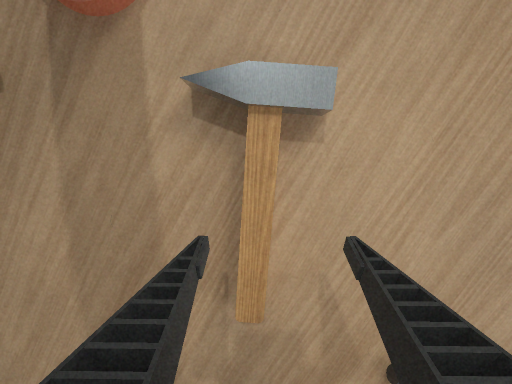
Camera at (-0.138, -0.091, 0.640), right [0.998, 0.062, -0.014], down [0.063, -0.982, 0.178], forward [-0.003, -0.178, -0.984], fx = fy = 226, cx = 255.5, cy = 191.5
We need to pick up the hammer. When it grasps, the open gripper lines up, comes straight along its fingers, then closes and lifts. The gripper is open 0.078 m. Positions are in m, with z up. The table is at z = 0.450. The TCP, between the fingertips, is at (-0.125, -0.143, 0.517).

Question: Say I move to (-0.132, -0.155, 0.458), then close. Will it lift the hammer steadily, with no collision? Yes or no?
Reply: No

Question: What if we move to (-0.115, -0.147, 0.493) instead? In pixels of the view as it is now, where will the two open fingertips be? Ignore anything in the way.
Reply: (231, 235) and (345, 235)

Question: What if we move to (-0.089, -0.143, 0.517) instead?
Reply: (270, 246) and (406, 246)
